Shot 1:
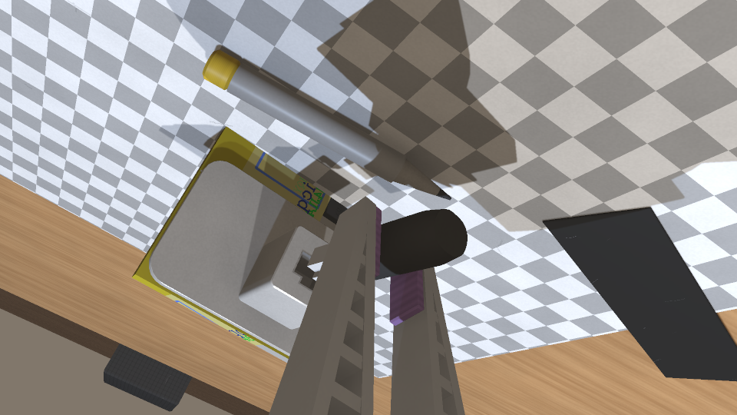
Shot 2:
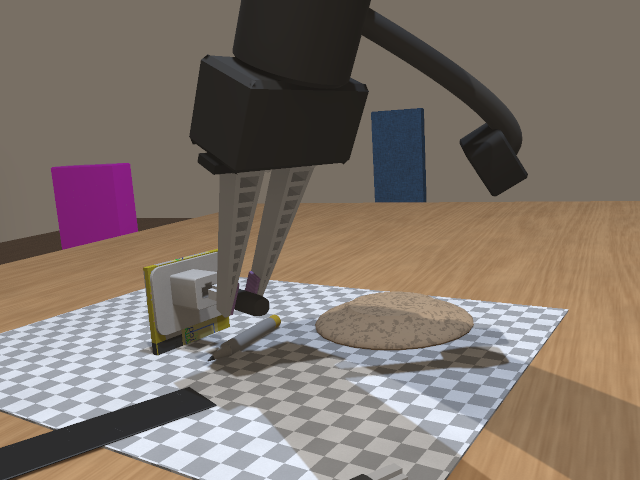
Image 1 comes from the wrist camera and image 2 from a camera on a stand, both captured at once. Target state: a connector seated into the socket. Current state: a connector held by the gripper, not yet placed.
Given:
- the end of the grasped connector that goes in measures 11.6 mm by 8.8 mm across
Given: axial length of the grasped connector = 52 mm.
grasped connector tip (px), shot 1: [324, 267]
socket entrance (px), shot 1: [314, 271]
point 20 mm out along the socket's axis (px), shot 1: [346, 257]
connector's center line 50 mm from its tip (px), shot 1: [446, 234]
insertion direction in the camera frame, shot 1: [-0.54, 0.28, 0.80]
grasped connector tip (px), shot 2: [215, 292]
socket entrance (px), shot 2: [209, 291]
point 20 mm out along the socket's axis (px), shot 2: [229, 294]
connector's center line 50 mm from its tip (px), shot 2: [260, 306]
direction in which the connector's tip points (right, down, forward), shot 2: [-0.70, -0.13, 0.70]
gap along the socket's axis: 6.3 mm
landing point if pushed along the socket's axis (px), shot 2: [208, 291]
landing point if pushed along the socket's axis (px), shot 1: [314, 271]

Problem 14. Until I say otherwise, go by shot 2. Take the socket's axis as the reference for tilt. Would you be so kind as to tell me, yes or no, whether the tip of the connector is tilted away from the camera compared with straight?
Yes

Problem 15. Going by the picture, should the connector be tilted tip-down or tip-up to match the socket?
tip-down

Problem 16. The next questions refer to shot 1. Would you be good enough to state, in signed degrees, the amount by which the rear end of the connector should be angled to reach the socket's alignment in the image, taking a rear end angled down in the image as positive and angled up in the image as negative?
-5°

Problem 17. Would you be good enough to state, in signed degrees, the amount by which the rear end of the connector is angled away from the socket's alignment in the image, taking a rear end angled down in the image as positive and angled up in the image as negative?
+5°
